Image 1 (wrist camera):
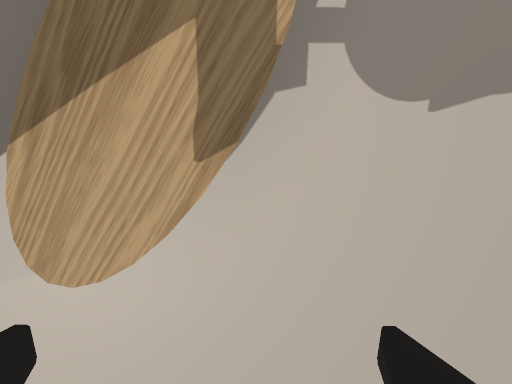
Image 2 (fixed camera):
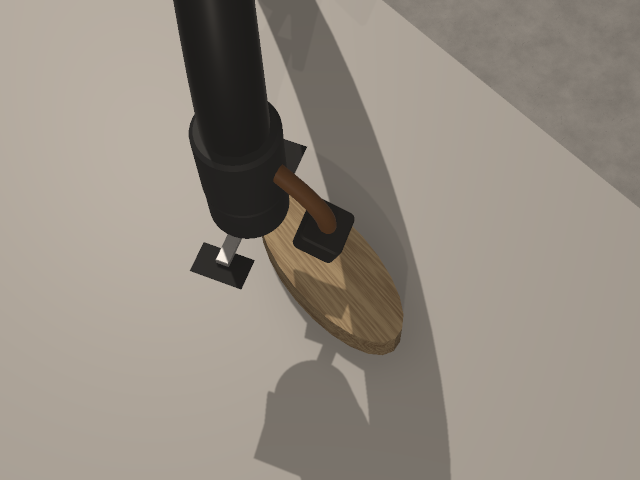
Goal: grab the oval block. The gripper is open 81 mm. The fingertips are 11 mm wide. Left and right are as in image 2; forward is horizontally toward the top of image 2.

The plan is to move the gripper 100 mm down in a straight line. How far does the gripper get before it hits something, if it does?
About 69 mm
